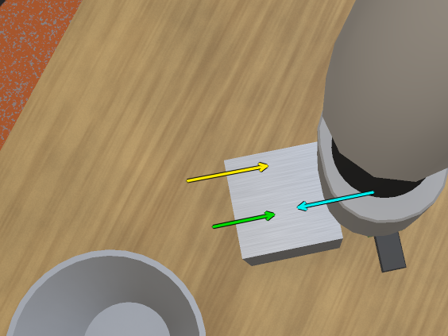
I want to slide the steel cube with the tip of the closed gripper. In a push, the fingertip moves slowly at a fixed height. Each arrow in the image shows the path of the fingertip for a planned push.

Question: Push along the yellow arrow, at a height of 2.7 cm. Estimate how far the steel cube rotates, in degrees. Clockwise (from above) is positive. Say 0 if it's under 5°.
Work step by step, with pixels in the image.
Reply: The push goes from [187, 180] to [266, 166].
In the image, it goes mostly right.
The center of mass is at [285, 206].
The push's line passes above the center of mass.
Pushing right, above the center of mass, turns it clockwise.
Answer: 20
